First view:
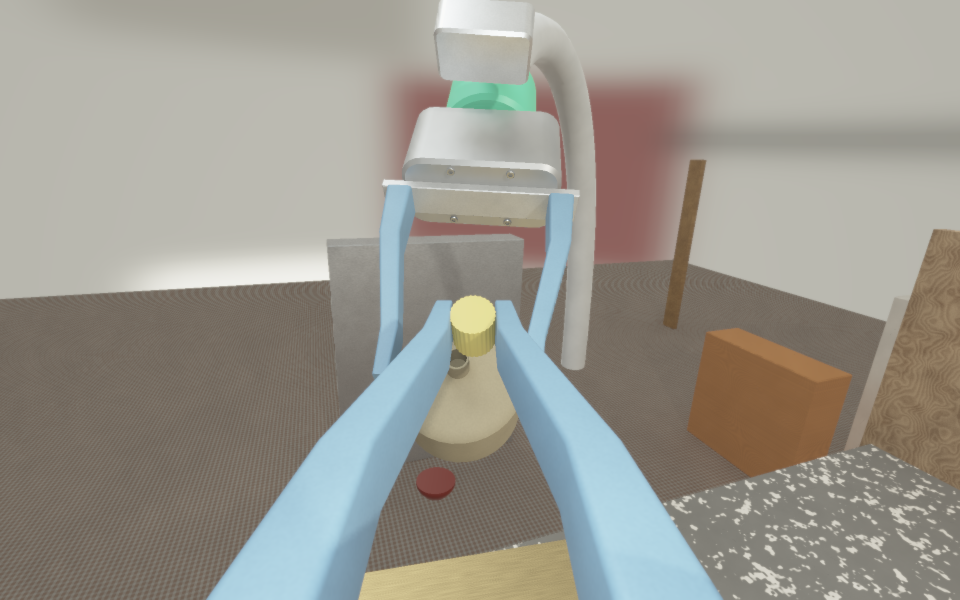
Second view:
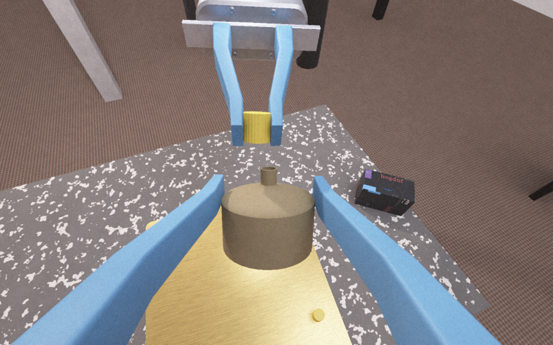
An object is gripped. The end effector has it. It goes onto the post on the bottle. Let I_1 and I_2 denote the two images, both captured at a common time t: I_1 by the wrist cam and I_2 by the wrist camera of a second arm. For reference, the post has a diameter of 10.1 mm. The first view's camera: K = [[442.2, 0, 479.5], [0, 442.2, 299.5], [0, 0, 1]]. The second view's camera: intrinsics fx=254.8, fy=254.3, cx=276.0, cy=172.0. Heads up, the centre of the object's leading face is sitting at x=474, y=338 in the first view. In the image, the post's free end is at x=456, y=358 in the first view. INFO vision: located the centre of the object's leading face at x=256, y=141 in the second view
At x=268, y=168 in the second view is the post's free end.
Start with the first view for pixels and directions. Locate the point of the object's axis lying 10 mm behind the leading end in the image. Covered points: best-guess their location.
x=473, y=324

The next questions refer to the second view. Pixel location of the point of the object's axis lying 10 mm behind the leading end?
x=256, y=124

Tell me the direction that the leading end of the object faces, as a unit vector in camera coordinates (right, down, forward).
[-0.05, 0.95, 0.30]

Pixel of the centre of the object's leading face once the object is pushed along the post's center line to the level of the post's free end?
x=256, y=168

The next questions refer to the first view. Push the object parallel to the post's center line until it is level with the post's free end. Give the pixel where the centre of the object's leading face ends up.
x=475, y=357

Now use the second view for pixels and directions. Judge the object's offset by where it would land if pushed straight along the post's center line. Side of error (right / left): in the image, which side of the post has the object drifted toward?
Left

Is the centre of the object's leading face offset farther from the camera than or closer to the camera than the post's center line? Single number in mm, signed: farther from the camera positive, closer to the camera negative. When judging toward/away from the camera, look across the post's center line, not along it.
-0.4

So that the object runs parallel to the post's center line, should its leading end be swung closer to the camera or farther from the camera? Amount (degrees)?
2 deg closer

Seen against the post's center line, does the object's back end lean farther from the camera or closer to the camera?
closer

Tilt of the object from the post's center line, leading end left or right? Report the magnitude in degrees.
1 deg left
